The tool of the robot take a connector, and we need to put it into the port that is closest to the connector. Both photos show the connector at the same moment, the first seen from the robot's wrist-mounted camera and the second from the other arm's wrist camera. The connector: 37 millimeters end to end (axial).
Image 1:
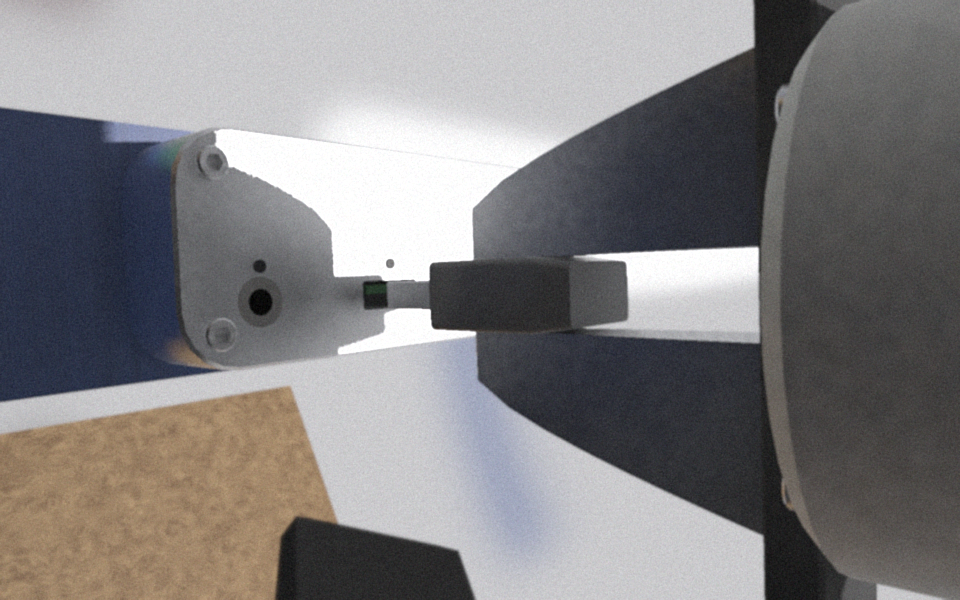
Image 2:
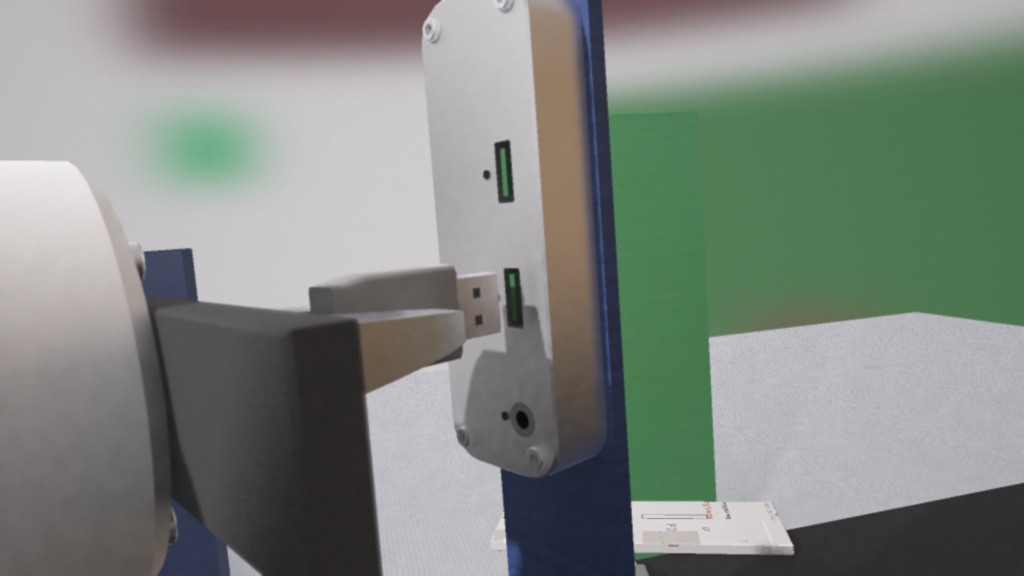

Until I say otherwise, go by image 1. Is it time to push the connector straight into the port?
Yes. It's lined up and straight, so guide it straight in.
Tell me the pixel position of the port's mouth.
[390, 293]
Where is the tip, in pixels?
[413, 293]
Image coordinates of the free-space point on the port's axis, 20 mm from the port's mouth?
[477, 293]
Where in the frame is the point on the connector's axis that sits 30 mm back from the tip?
[560, 293]
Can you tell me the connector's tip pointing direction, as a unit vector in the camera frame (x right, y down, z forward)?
[-0.76, 0.00, 0.65]
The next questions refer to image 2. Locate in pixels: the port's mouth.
[513, 298]
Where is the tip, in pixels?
[492, 302]
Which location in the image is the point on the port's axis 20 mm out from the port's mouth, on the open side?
[434, 311]
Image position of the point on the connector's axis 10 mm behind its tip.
[452, 309]
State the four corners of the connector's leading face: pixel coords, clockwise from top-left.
[483, 272], [497, 272], [502, 332], [487, 330]
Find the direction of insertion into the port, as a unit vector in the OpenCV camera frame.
[0.74, -0.12, 0.66]
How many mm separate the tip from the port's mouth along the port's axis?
5.7 mm
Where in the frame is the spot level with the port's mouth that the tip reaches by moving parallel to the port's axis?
[513, 298]
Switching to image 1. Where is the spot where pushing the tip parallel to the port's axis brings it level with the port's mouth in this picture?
[390, 293]
